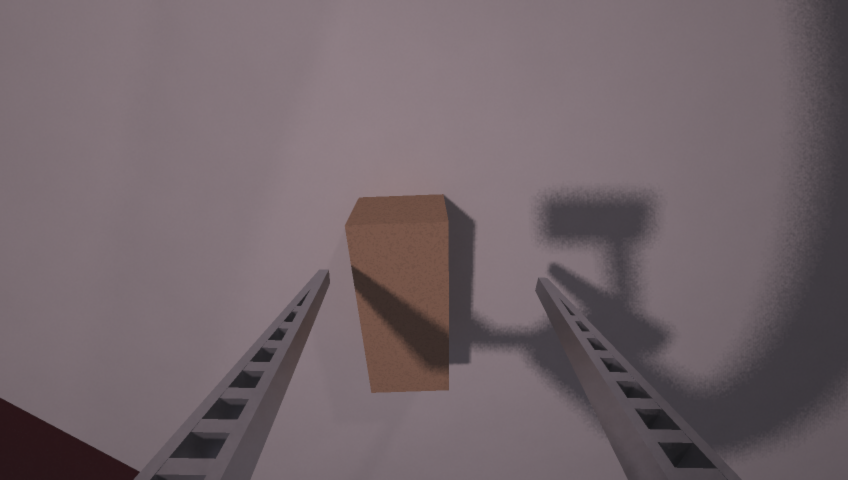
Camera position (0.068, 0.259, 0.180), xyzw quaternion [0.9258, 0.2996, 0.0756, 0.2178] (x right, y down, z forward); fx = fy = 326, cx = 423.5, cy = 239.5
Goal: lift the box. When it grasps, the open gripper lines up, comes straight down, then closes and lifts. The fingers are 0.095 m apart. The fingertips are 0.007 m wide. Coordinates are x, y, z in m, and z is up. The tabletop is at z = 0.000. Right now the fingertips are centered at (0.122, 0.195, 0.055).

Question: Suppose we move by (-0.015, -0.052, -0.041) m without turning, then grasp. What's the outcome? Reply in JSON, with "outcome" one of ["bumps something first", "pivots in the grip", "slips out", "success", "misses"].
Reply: {"outcome": "bumps something first"}

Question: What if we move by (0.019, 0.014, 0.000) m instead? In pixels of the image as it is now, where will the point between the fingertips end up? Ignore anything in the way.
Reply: (485, 279)

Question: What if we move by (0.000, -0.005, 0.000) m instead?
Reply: (427, 287)

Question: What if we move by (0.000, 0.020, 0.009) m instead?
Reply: (463, 259)

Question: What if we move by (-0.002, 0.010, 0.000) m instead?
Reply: (443, 262)
